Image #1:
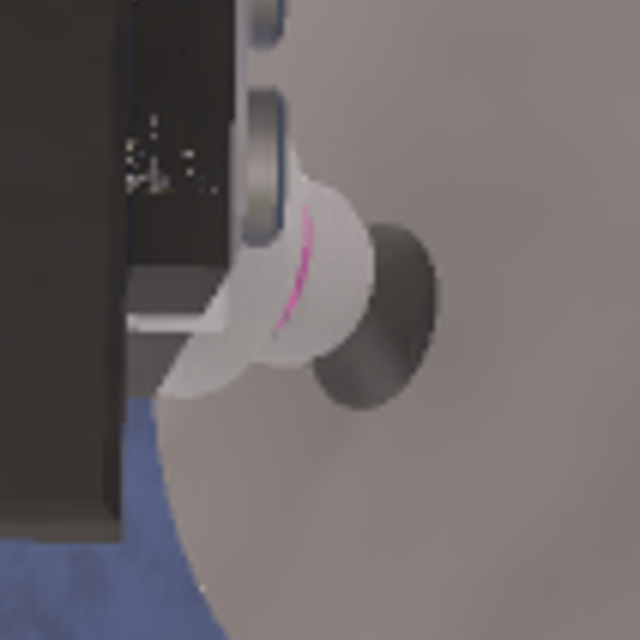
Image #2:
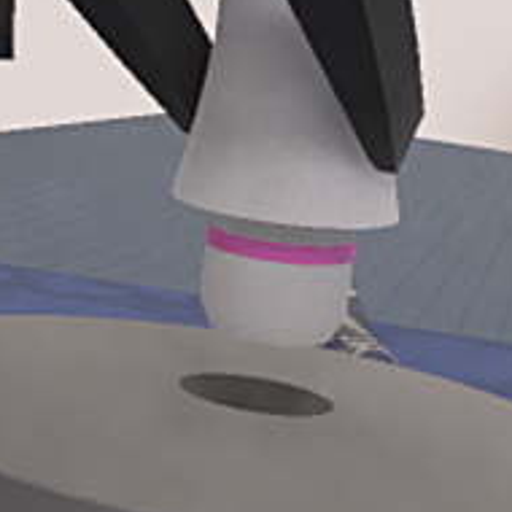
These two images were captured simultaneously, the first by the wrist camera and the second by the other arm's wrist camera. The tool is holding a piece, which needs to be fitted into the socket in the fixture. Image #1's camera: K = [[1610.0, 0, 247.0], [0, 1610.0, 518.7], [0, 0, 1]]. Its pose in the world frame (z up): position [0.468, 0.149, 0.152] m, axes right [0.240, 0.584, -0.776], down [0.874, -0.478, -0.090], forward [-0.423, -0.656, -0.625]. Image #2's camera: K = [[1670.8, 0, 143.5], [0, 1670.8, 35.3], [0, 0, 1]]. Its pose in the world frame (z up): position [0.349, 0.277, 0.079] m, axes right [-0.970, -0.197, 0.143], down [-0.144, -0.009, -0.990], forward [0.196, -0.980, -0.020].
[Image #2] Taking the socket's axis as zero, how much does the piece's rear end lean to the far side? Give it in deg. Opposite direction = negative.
-3
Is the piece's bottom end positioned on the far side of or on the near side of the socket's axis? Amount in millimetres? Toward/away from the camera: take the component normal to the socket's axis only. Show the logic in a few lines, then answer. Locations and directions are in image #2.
Image #2: tip at (270, 330), socket at (255, 393)
Image #1: tip at (319, 281), socket at (369, 316)
Let g be the gap along the axis, d the offset away from image #2's camera, and s the offset to the right in image #2
s ≈ 0.7 mm
In image #2 it looks 8.8 mm out along the axis: 0.98 g + 0.22 d = 8.8
In image #1 it looks -2.6 mm across the axis (down is positive): 0.75 d - 0.66 s = -2.6
Solving: g = 9.6 mm, d = -2.9 mm
=> near side, 2.9 mm
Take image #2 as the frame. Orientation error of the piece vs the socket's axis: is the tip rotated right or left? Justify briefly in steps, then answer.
Tip at (270, 330)
30 mm back along its center line: (294, 113)
If it were straight, that would be at (301, 113)
The difference has a component of 6.9 px left
At about 7.37 px/mm, that's 6.9 / 7.37 = 0.9 mm
Its rear end leans asin(0.9 / 30) = 2° that way, so its tip points right
=> right
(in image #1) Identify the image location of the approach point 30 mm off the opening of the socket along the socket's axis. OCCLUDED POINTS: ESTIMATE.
(158, 267)
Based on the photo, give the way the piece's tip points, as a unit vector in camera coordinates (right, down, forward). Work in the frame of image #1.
[0.74, 0.09, 0.67]
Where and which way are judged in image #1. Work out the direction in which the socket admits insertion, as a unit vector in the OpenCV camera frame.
[0.78, 0.09, 0.62]
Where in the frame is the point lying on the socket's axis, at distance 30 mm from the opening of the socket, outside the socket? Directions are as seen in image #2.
(287, 180)
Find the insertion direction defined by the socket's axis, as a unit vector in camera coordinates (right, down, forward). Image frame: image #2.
[-0.14, 0.99, 0.02]
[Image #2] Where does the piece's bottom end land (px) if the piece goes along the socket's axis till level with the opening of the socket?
(260, 399)
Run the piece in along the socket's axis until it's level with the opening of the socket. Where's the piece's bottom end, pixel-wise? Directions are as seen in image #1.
(382, 296)
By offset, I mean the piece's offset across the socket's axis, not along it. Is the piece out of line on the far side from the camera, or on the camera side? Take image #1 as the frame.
On the camera side, 1.3 mm.
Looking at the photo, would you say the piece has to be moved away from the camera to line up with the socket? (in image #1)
Yes
